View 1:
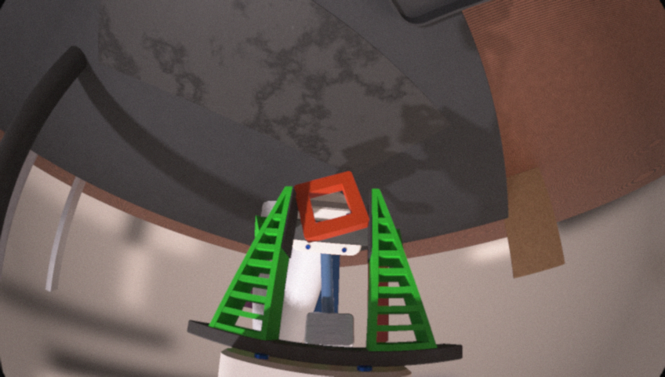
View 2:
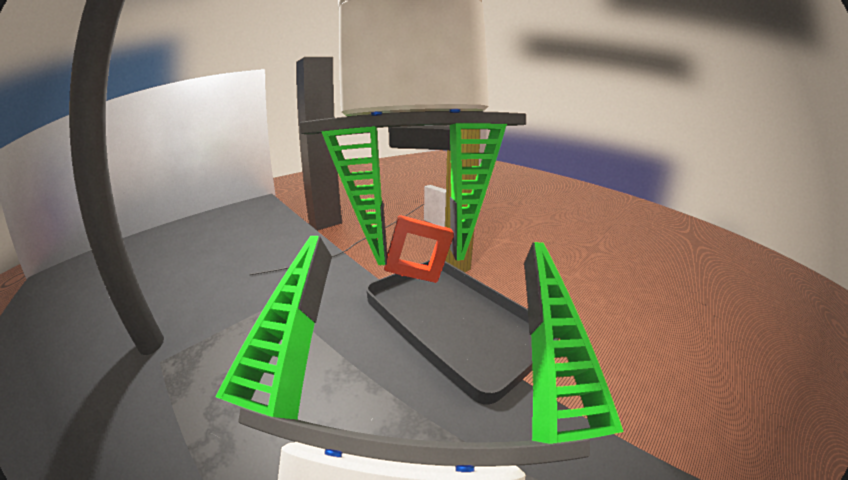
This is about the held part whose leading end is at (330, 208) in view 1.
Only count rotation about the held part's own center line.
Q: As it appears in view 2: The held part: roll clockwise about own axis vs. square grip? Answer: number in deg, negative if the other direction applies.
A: 18.9
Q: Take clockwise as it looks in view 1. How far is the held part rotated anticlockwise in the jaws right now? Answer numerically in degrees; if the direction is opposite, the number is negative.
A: 18.9
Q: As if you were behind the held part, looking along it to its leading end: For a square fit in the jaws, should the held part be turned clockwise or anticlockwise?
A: clockwise
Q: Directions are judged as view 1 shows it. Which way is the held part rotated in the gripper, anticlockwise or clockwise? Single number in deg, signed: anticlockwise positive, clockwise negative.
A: 18.9
